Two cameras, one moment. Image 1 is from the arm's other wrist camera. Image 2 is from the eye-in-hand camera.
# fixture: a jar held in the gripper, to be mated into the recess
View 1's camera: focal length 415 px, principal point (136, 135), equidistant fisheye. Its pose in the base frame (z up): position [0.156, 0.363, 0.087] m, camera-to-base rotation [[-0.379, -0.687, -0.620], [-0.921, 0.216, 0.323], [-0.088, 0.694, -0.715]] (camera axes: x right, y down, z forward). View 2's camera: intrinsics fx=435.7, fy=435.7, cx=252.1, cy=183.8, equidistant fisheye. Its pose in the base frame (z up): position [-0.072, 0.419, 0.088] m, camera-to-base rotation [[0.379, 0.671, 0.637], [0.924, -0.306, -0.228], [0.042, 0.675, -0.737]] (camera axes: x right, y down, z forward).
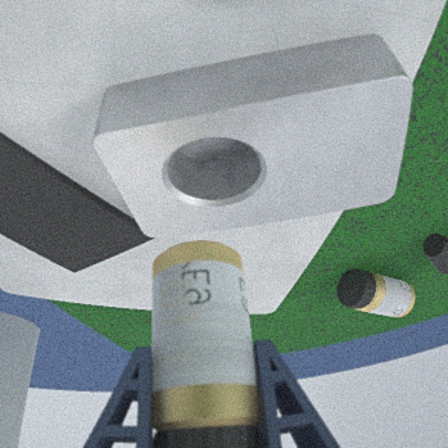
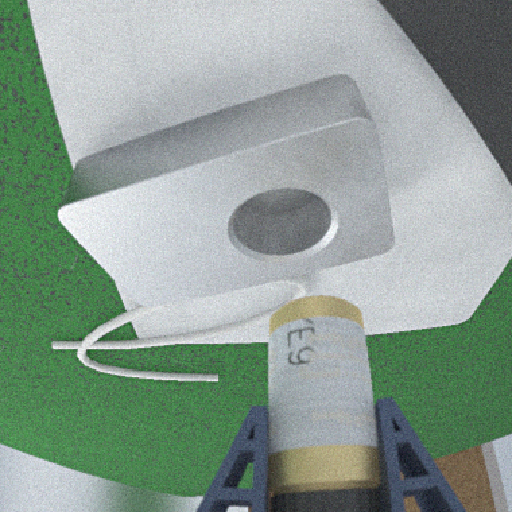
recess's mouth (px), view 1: (214, 175)
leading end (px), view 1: (196, 260)
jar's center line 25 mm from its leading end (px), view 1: (201, 333)
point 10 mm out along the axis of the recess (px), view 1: (215, 196)
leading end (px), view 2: (315, 316)
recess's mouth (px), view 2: (283, 228)
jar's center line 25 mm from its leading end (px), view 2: (320, 393)
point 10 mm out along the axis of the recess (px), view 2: (285, 250)
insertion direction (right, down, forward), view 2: [-0.04, -0.68, 0.74]
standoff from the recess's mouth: 36.3 mm
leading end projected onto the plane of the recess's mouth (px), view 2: (302, 228)
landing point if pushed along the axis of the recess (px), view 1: (196, 174)
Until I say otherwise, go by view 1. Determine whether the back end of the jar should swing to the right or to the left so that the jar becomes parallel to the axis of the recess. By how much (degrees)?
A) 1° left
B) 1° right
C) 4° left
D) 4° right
C
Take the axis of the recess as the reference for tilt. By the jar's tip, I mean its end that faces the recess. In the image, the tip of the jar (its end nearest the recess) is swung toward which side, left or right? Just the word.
left
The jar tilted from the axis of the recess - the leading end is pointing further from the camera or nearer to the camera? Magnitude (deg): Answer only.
0°
